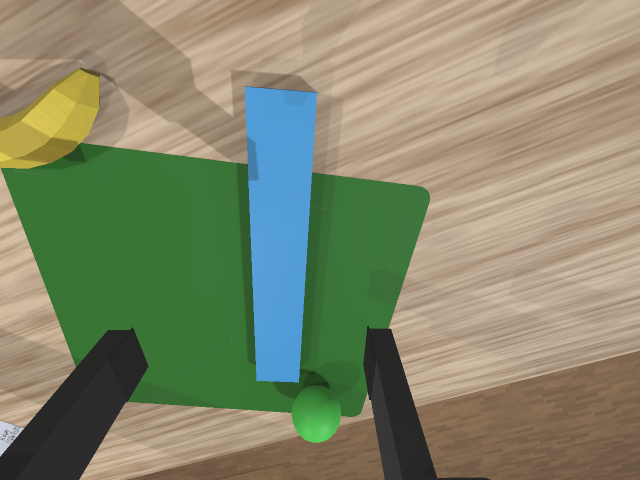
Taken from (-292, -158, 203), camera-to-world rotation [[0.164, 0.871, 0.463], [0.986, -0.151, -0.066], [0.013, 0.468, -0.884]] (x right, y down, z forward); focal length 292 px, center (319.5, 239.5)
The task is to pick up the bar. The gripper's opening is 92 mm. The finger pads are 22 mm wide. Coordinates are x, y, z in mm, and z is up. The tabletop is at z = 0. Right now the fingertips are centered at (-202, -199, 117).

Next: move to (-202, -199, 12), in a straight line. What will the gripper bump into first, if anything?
Nothing

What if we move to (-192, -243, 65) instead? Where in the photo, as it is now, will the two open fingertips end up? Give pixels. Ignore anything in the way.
(125, 299) and (281, 298)

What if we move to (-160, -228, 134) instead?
(101, 456) and (313, 454)

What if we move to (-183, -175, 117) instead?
(214, 372) and (424, 370)

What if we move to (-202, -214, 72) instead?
(158, 286) and (326, 285)

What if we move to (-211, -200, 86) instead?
(164, 285) and (351, 284)

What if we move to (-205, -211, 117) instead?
(111, 346) and (336, 345)

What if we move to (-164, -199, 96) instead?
(194, 368) and (366, 367)

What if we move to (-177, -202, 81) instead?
(190, 328) and (354, 327)
